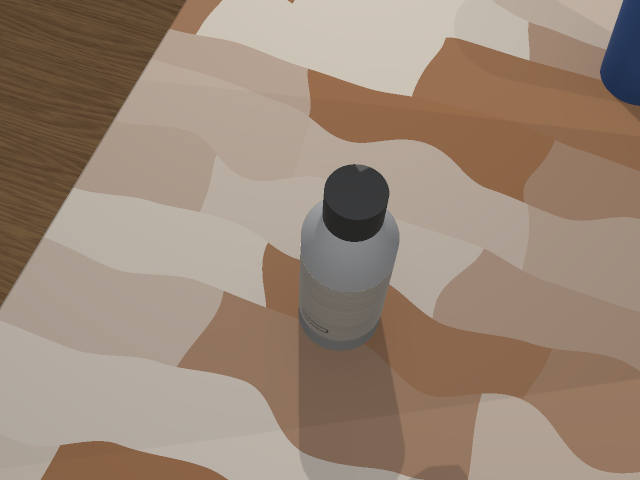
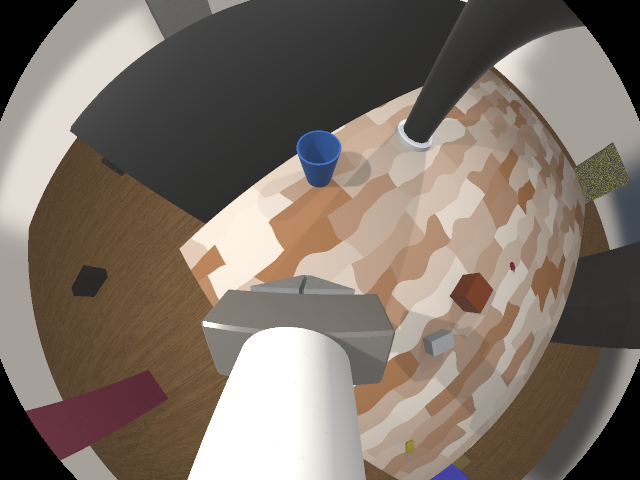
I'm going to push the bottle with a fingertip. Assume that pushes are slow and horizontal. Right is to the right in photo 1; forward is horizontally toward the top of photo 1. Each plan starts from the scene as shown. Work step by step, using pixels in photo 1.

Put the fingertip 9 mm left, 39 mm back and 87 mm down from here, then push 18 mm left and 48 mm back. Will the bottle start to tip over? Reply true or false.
Center of mass: (345, 268)
Path: (385, 136) to (349, 224)
The push is 111 mm up, and the edge of the base is 23 mm past the center of mass.
Tipping takes table friction over about 0.2, and most tables have more.
Answer: true

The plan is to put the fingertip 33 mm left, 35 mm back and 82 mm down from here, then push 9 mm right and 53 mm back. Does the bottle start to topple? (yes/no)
Center of mass: (345, 268)
Path: (335, 123) to (356, 221)
The push is 116 mm up, and the edge of the base is 23 mm past the center of mass.
Tipping takes table friction over about 0.2, and most tables have more.
Answer: yes

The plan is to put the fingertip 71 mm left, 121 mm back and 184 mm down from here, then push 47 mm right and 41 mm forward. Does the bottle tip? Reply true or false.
Center of mass: (345, 268)
Path: (255, 369) to (343, 300)
The push is 14 mm up, and the edge of the base is 23 mm past the center of mass.
Tipping takes table friction over about 1.6, and most tables have less.
Answer: false
